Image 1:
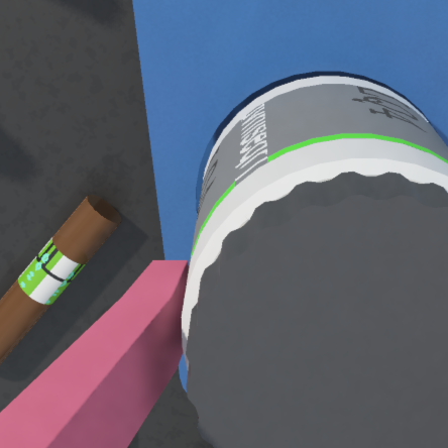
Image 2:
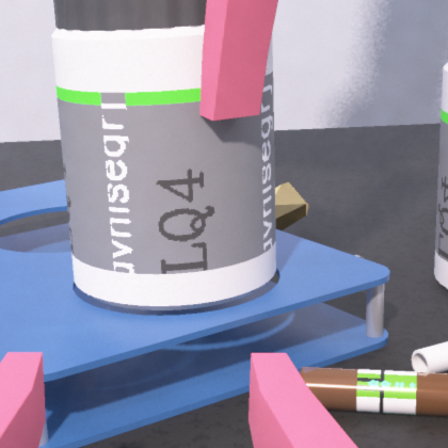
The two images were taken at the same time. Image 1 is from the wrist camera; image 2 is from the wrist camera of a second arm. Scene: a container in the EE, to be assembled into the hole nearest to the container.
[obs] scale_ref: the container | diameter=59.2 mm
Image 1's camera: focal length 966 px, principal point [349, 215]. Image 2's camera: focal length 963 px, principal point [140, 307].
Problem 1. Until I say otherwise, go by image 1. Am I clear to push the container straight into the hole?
Not yet. Shift the container 0.6 mm left. Then slide it straight in.
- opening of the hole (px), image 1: [325, 198]
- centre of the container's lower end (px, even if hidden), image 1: [328, 199]
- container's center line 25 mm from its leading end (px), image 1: [337, 235]
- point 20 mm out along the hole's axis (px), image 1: [332, 227]
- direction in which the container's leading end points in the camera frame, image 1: [-0.10, -0.32, 0.94]
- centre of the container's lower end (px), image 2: [174, 276]
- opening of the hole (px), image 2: [175, 277]
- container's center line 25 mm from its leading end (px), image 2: [170, 193]
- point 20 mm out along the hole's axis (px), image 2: [172, 211]
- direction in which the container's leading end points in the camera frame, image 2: [0.06, 0.93, 0.35]
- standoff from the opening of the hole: 0.2 mm
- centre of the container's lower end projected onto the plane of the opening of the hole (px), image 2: [174, 277]
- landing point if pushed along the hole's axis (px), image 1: [328, 198]
